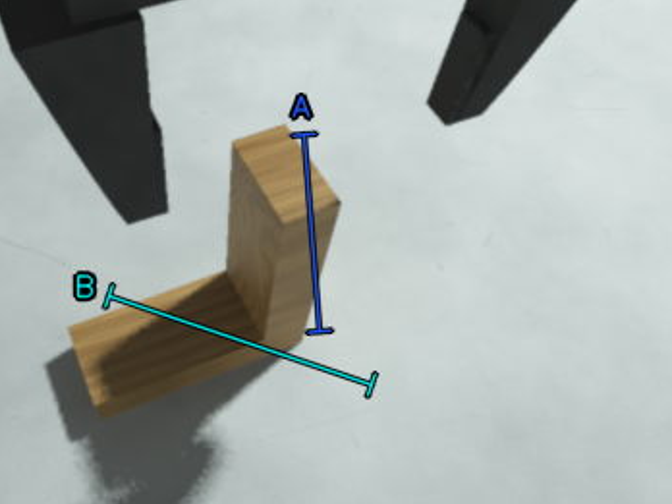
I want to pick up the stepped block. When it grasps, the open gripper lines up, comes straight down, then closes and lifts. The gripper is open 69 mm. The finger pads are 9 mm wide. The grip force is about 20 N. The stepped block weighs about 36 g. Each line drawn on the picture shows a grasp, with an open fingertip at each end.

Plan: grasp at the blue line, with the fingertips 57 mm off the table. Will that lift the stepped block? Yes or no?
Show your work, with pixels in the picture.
Open fingertips: (319, 331) and (304, 134)
Way in: clear.
The fingers overlap it by 17 mm from their tips.
They meet a corner or a slope.
That's too steep for friction to hold.
Answer: No
